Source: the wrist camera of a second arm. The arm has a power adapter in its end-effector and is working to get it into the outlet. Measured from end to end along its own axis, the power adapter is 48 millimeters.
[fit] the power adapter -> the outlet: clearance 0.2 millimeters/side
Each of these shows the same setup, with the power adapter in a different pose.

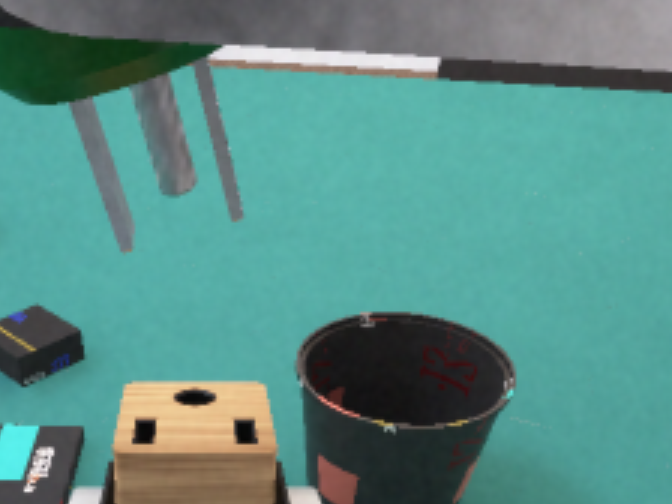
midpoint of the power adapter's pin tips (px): [181, 208]

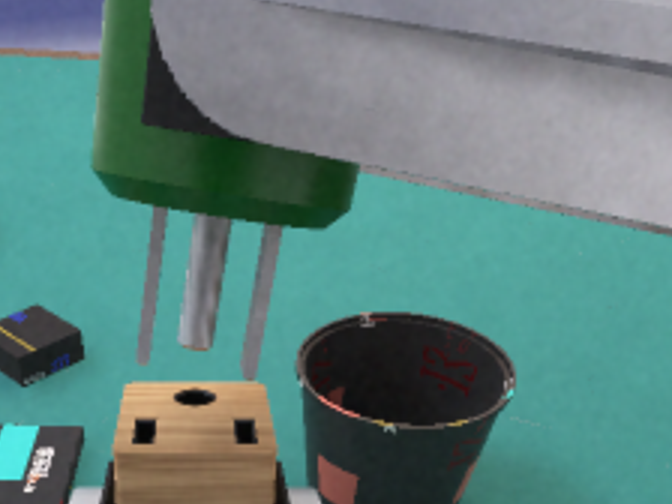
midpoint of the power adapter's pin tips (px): [194, 357]

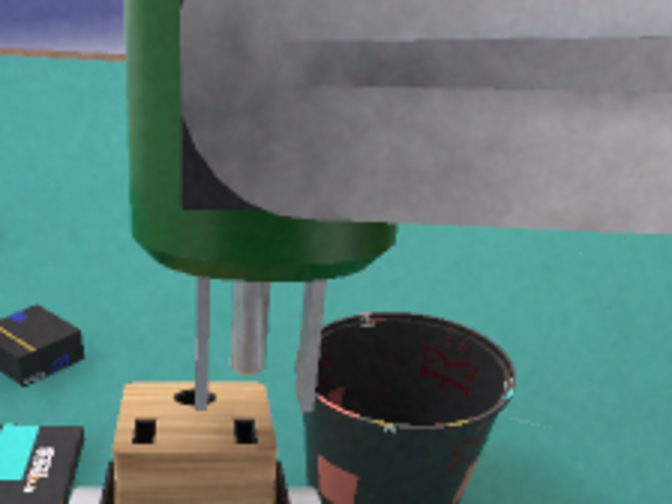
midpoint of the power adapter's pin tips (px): [250, 386]

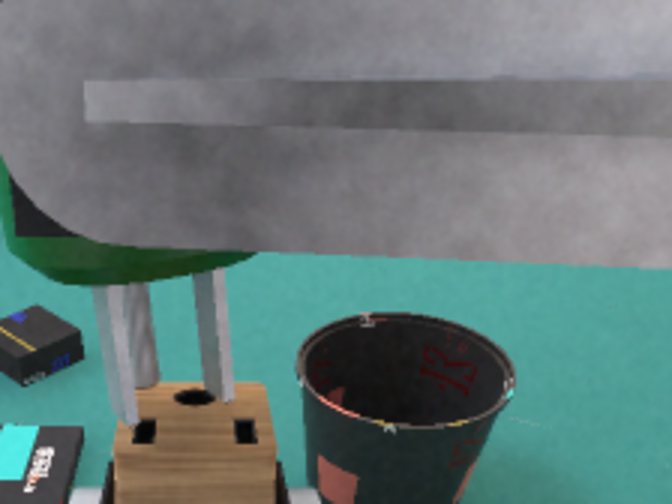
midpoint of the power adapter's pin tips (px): [158, 396]

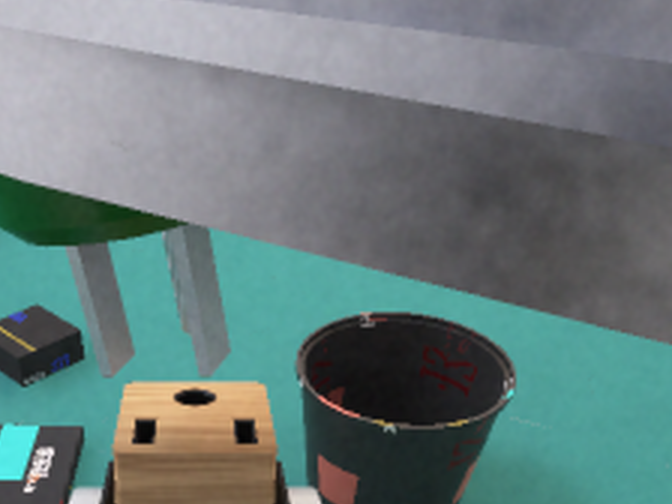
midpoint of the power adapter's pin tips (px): [183, 348]

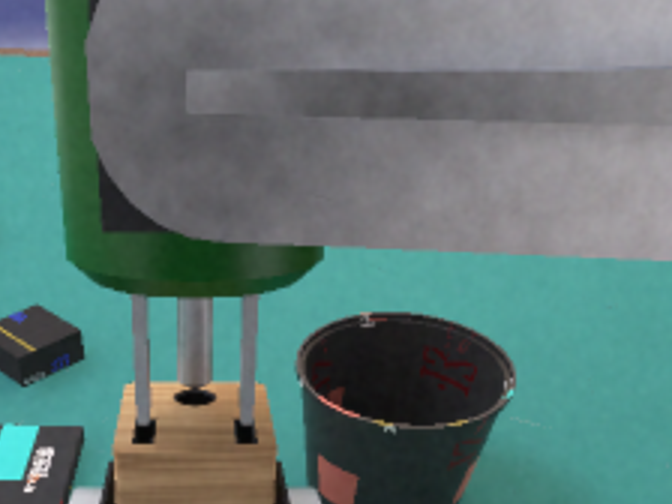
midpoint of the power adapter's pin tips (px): [194, 400]

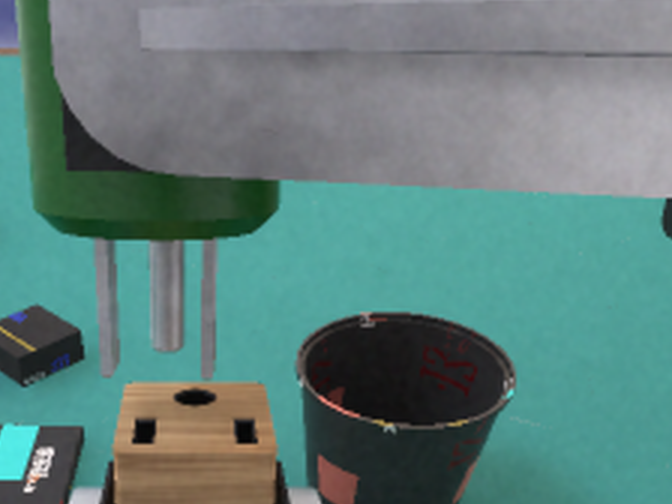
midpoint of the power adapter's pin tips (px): [163, 361]

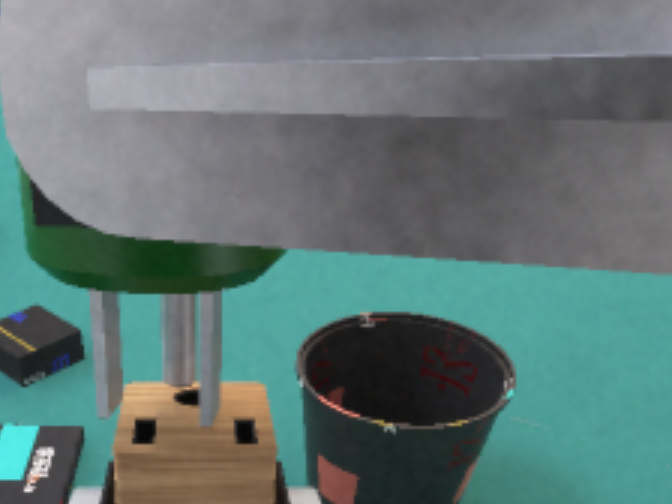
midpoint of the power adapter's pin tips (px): [169, 399]
